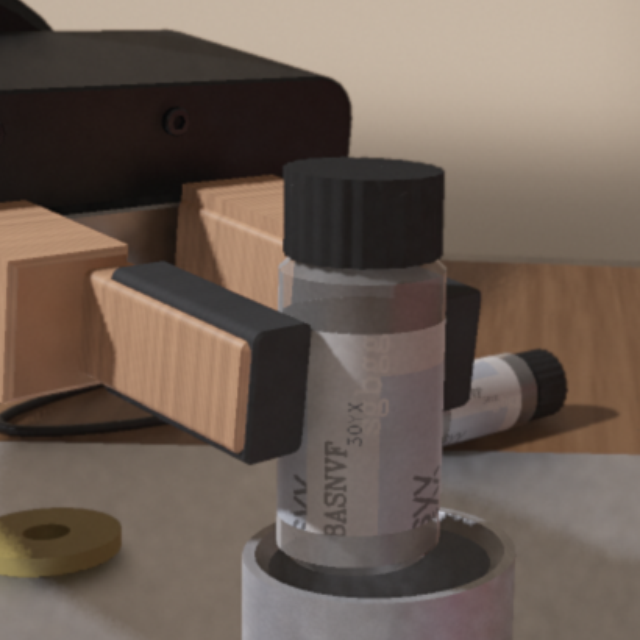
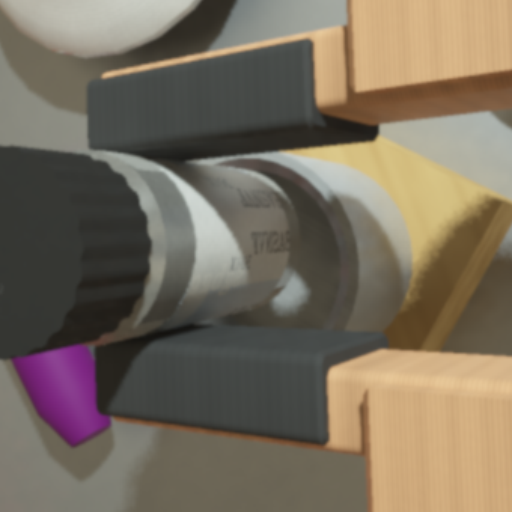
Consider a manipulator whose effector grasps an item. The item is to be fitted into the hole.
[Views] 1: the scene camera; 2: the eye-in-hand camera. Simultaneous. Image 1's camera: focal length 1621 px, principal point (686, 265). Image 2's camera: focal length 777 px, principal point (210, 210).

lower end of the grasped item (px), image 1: (358, 550)
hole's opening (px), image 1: (381, 549)
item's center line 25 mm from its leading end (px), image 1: (361, 383)
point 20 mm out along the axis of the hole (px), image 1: (383, 418)
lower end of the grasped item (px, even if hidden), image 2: (240, 239)
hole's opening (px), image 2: (244, 266)
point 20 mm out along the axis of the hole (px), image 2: (182, 273)
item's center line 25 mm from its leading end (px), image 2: (159, 243)
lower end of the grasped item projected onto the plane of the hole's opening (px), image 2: (243, 239)
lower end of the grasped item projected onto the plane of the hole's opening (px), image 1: (358, 557)
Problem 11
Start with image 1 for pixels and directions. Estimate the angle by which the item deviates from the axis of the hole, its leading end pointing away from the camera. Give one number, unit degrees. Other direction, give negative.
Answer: 0
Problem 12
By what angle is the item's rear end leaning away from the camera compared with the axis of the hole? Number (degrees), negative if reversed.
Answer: 0
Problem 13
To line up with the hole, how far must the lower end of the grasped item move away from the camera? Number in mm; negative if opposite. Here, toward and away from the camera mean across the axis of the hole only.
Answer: 3.0
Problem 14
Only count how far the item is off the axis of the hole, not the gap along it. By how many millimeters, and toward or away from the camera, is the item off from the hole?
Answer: 3.0 mm toward the camera.
